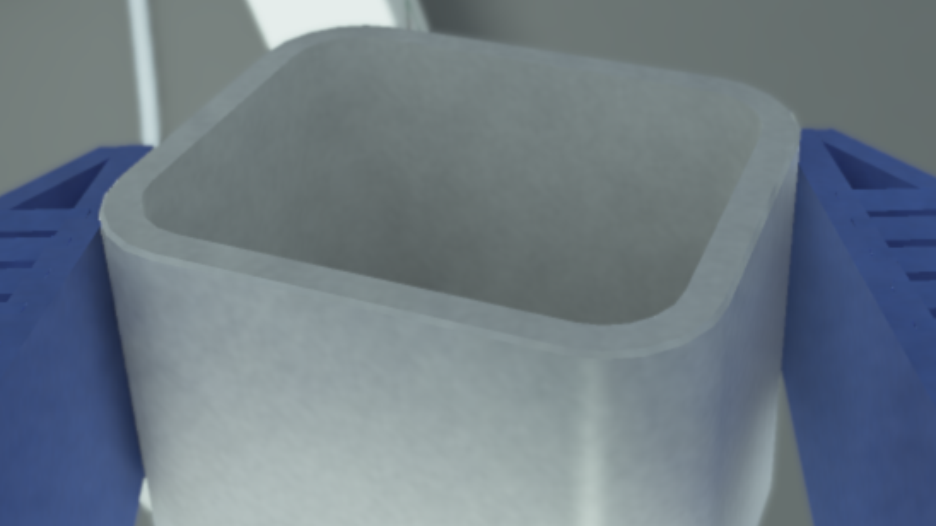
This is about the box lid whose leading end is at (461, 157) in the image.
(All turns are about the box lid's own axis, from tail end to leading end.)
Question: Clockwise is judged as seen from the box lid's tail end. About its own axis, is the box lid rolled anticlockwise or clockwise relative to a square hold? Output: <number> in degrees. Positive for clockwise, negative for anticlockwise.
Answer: -22.3
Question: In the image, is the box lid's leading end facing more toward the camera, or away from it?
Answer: toward
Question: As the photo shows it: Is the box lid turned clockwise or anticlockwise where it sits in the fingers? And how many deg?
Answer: clockwise, 22.3 degrees
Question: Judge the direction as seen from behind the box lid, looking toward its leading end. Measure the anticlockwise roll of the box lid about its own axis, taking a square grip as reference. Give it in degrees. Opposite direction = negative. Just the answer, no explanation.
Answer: 22.3
